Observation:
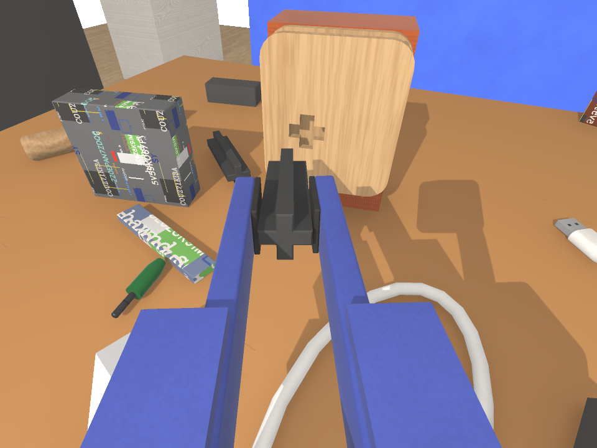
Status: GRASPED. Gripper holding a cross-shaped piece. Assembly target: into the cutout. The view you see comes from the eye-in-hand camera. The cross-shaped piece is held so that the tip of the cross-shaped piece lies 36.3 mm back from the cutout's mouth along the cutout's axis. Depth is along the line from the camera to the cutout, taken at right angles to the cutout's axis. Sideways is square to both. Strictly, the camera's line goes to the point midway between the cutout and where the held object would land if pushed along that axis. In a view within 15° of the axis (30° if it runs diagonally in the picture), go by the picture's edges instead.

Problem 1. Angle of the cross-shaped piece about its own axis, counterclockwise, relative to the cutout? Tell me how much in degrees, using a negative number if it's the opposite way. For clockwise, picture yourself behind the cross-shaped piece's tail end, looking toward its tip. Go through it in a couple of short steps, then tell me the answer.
Across its tip, its midline runs from (269, 166) to (304, 166)
Matched to the cutout, that would run from (269, 165) to (304, 166)
So it's rolled about 2° counterclockwise
Answer: 2
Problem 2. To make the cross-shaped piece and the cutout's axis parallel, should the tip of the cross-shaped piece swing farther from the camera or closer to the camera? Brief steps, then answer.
Tip at (287, 166)
50 mm back along its center line: (285, 221)
If it were straight, that would be at (255, 238)
The difference has a component of 23.9 px closer to the camera
At about 2.05 px/mm, that's 23.9 / 2.05 = 11.7 mm
Its tail end leans asin(11.7 / 50) = 14° that way, so its tip points farther from the camera
Answer: Closer
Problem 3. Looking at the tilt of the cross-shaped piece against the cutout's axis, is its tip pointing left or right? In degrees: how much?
8 degrees left
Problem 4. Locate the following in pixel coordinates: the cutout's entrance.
(306, 132)
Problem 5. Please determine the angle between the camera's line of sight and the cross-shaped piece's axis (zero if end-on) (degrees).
22
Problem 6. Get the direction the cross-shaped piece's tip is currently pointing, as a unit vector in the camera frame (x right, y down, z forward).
[0.00, -0.52, 0.86]
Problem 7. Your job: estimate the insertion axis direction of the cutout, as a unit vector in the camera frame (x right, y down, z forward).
[0.21, -0.64, 0.74]
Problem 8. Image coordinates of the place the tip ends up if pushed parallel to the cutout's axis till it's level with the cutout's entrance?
(302, 131)
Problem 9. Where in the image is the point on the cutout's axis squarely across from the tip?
(292, 166)
